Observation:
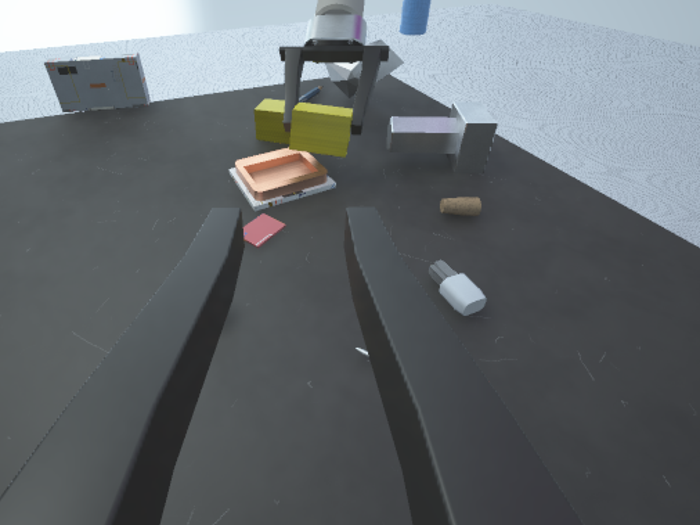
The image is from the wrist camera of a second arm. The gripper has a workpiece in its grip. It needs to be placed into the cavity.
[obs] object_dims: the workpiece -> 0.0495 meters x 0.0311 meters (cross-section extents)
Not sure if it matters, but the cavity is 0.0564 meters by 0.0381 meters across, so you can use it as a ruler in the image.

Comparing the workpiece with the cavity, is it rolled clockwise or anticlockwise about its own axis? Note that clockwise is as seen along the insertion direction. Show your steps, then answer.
Across its lower end, its midline runs from (292, 144) to (346, 152)
Matched to the cavity, that would run from (294, 150) to (342, 146)
So it's rolled about 37° clockwise
Answer: clockwise

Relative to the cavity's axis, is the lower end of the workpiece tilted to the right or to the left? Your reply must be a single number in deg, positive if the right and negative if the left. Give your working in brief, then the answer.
Lower end at (319, 148)
30 mm back along its center line: (323, 115)
If it were straight, that would be at (320, 116)
The difference has a component of 3.5 px to the right
At about 1.16 px/mm, that's 3.5 / 1.16 = 3.0 mm
Its tail end leans asin(3.0 / 30) = 6° that way, so its lower end points to the left
Answer: -6

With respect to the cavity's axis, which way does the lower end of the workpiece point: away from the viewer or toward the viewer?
toward

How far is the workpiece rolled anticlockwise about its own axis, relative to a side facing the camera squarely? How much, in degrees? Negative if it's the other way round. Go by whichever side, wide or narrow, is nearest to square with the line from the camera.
-6

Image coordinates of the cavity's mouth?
(280, 168)

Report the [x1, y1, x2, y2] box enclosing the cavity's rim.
[243, 152, 318, 187]

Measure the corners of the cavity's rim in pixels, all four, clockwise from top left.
(243, 166), (299, 152), (318, 170), (258, 187)

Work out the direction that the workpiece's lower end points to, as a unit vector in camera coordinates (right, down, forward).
[-0.08, 0.89, 0.45]

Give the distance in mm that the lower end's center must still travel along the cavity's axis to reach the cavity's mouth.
11.5 mm

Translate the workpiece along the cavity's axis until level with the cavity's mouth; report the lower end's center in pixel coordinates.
(319, 159)
